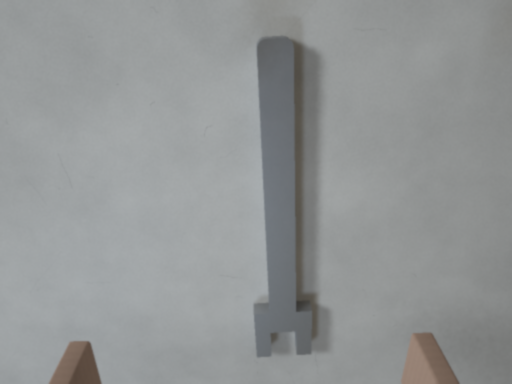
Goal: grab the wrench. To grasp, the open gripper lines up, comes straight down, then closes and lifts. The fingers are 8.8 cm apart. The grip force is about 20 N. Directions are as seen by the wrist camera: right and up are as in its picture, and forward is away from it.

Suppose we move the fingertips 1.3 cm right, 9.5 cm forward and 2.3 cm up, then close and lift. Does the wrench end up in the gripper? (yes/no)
yes

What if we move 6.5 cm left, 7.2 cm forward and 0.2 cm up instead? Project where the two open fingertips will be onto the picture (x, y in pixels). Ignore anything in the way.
(20, 292) and (210, 288)

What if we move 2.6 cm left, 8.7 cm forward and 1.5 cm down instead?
(114, 320) and (289, 316)

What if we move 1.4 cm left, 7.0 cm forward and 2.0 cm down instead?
(129, 341) and (319, 336)

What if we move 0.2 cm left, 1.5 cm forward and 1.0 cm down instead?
(109, 375) and (382, 368)
